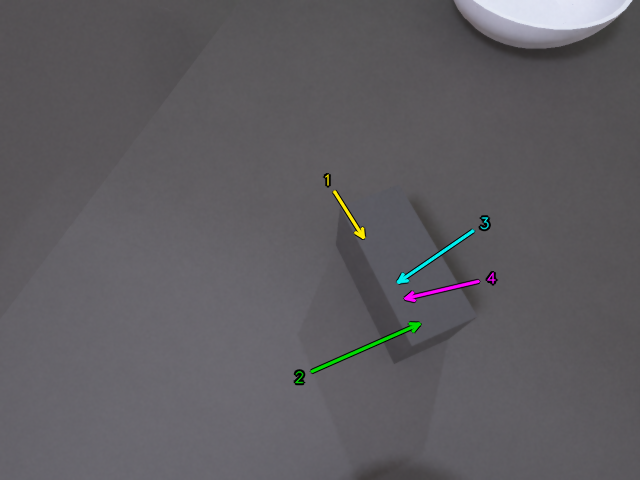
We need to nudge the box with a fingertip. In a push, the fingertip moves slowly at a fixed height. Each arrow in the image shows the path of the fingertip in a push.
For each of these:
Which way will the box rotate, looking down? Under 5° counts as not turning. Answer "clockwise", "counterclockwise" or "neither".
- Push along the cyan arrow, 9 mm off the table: neither
